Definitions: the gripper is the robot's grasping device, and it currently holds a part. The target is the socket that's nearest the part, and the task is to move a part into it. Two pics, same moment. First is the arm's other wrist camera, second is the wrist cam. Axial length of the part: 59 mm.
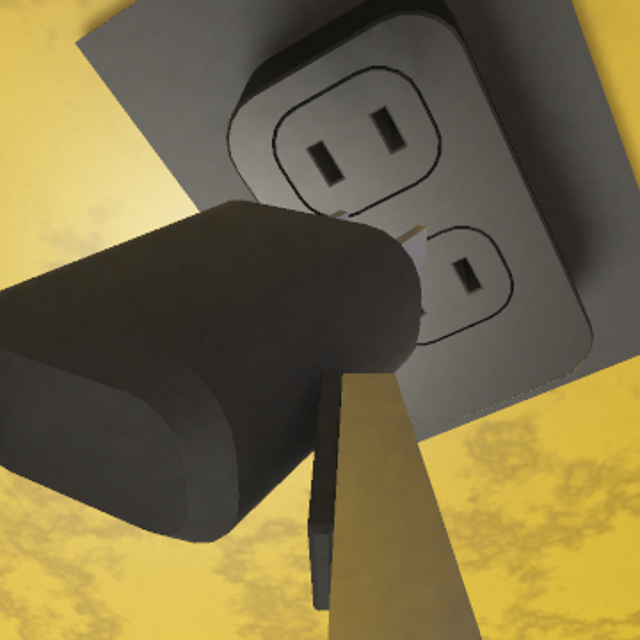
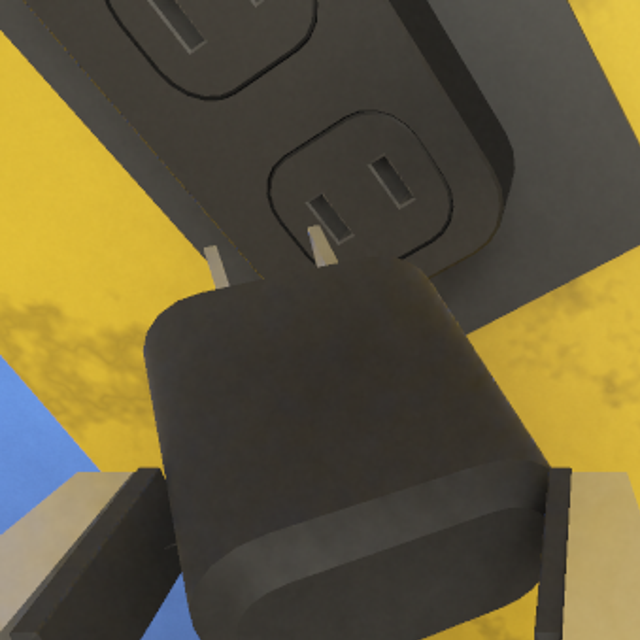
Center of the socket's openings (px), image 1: (356, 147)
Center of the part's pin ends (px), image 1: (382, 238)
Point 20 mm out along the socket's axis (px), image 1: (354, 194)
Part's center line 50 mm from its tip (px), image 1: (142, 387)
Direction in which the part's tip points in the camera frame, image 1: [0.46, -0.40, 0.79]
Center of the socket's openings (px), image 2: (360, 200)
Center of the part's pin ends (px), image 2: (268, 256)
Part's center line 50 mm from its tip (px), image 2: (376, 519)
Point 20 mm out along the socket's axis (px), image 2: (326, 248)
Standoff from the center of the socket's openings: 29.5 mm
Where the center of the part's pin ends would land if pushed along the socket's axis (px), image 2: (330, 183)
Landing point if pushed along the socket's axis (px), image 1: (381, 162)

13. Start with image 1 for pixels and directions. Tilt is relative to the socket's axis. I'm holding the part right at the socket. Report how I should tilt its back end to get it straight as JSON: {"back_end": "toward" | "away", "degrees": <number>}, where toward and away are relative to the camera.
{"back_end": "away", "degrees": 8}

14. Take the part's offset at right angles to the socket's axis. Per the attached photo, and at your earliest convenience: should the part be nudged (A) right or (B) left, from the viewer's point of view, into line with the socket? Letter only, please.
B

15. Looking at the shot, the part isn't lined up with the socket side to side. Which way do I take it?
Left

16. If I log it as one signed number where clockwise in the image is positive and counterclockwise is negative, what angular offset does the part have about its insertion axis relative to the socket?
29°

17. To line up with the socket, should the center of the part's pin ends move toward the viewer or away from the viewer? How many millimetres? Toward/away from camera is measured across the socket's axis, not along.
Toward, 2.7 mm

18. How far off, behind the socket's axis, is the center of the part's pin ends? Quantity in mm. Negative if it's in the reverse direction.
2.7
